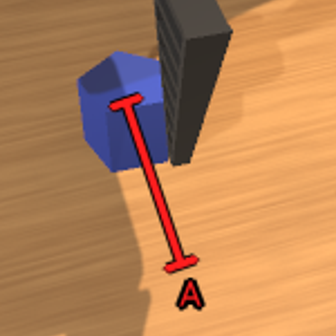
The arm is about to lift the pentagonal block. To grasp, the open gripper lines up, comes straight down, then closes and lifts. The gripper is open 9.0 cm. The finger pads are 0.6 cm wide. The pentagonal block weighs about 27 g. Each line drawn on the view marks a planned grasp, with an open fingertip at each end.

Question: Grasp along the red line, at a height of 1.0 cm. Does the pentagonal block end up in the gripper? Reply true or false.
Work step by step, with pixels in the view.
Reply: Open fingertips: (125, 102) and (181, 263)
Way in: a finger hits the pentagonal block at (123, 52).
Answer: false
